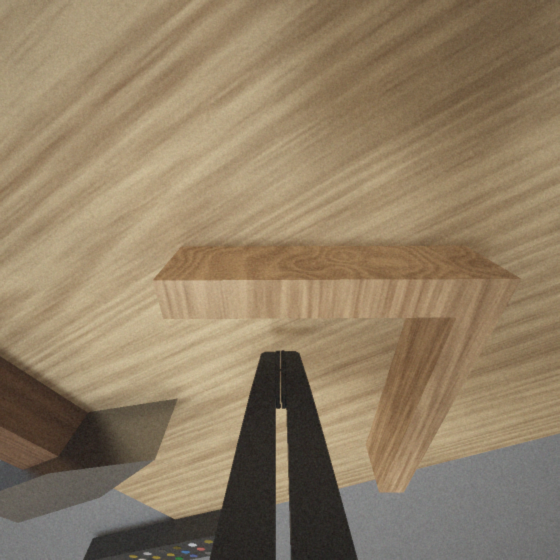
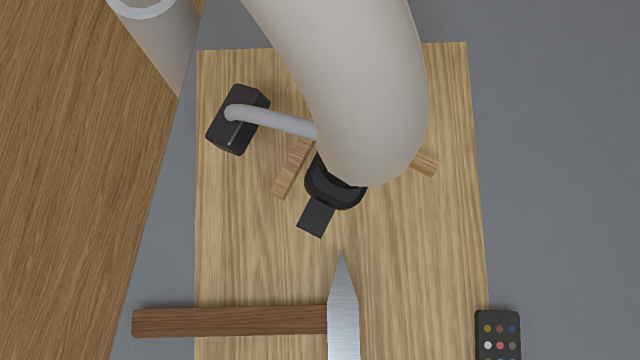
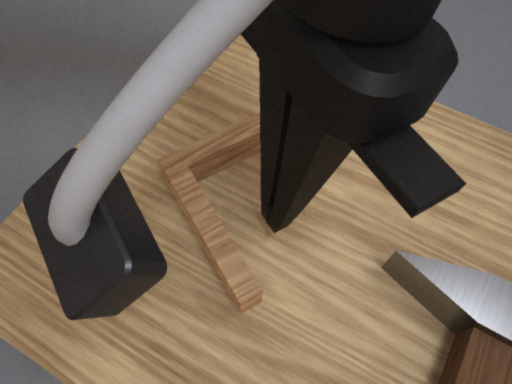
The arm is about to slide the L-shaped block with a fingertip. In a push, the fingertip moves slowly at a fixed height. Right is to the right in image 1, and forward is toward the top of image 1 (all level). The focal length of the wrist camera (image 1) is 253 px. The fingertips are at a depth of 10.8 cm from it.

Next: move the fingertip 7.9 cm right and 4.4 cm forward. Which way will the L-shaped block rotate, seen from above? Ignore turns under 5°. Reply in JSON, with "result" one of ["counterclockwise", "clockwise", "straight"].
{"result": "clockwise"}

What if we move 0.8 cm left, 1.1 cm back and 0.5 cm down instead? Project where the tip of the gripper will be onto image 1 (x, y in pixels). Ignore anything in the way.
(263, 366)

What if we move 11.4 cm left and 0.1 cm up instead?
(10, 360)

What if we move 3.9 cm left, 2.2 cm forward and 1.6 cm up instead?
(162, 348)
